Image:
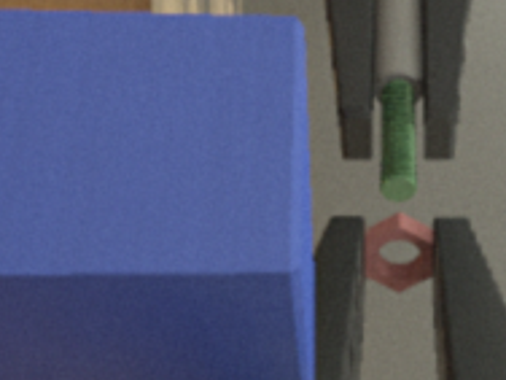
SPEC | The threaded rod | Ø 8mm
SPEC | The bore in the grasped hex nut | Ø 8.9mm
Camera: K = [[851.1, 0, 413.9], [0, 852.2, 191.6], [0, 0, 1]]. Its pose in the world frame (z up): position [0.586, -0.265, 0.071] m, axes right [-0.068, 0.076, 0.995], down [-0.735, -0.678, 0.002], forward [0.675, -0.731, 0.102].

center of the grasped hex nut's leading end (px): (399, 244)
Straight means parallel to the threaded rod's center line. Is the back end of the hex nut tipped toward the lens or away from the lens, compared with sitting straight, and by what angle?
Toward the lens, 22.4°
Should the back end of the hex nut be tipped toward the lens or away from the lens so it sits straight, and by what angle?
Away from the lens, 22.4°
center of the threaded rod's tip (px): (398, 190)
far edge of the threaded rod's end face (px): (398, 202)
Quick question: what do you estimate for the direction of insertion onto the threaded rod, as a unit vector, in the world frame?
[1.00, 0.00, 0.05]
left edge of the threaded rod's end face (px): (380, 190)
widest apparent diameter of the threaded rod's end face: 36 px
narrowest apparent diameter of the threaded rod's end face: 25 px
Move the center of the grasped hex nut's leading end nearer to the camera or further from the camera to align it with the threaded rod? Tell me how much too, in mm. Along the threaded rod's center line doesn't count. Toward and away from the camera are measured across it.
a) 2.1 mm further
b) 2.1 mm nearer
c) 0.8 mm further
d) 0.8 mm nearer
b
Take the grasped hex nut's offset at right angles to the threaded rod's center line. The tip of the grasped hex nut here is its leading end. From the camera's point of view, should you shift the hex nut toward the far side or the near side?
The near side
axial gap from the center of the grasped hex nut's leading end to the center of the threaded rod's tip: 12.9 mm
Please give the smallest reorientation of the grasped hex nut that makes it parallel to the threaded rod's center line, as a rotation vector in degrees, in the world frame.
[-1, 2, 22]
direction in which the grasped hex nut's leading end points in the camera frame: [-0.01, -0.42, 0.91]
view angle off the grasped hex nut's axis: 28.3°
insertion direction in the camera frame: [-0.01, -0.73, 0.68]
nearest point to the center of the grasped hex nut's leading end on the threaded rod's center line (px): (398, 237)
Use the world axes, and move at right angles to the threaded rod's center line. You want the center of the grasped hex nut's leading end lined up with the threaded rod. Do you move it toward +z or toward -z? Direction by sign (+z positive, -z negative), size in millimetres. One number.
-0.3
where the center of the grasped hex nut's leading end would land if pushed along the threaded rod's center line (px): (399, 196)
